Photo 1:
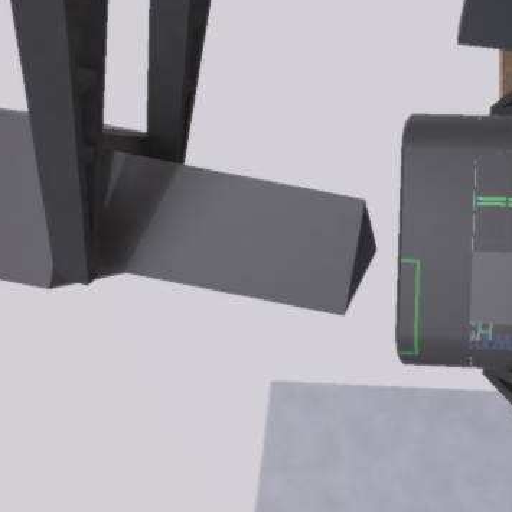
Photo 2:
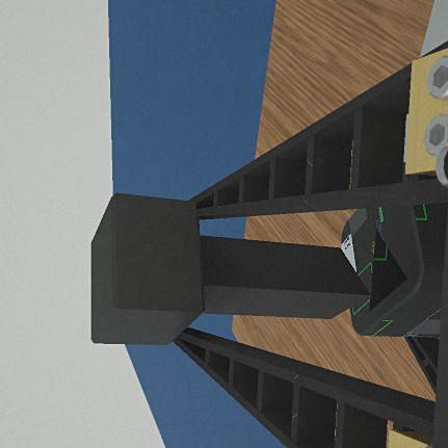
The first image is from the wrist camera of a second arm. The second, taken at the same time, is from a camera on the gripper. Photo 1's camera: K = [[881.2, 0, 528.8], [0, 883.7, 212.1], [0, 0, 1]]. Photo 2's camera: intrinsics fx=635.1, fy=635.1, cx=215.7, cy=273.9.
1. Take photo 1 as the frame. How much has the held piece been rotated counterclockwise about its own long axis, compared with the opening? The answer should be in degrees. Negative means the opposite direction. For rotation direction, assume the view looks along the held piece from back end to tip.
-2
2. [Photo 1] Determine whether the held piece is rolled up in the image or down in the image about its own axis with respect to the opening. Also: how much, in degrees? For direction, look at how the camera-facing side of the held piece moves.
down, 2°
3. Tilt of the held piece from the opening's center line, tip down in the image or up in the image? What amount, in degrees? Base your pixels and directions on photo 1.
down, 9°
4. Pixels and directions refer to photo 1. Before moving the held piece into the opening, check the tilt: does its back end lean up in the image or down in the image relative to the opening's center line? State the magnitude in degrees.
up, 9°
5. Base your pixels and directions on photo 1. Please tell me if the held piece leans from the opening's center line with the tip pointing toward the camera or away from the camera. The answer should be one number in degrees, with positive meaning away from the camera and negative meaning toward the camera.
3
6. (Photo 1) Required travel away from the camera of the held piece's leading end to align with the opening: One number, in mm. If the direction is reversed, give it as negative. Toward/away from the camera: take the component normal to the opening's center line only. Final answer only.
2
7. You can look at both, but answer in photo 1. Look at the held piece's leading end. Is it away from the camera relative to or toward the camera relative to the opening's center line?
toward
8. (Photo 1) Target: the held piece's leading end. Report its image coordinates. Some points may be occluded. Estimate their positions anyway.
(362, 254)
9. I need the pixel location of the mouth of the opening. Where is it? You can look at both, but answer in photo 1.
(412, 222)
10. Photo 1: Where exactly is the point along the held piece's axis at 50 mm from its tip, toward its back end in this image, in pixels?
(131, 210)
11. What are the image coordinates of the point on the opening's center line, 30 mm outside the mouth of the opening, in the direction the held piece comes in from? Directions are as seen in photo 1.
(273, 218)
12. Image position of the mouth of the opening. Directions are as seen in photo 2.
(383, 273)
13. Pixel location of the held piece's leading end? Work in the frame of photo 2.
(346, 287)
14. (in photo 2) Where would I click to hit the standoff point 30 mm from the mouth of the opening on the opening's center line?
(291, 269)
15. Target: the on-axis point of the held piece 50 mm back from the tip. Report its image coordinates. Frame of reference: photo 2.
(198, 277)
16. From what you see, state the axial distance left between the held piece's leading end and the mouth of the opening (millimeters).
10 mm
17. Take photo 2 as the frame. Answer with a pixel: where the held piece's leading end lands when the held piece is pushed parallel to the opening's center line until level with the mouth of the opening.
(375, 288)
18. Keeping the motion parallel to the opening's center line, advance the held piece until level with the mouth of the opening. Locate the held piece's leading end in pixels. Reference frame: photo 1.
(408, 256)
